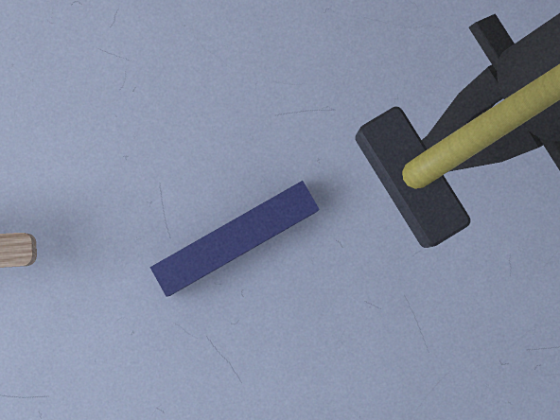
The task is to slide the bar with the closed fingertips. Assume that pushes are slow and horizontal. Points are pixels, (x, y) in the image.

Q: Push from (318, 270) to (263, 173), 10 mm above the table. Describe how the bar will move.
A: It slides, and turns counterclockwise by about 40° (seen from above).

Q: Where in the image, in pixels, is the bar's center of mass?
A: (235, 238)
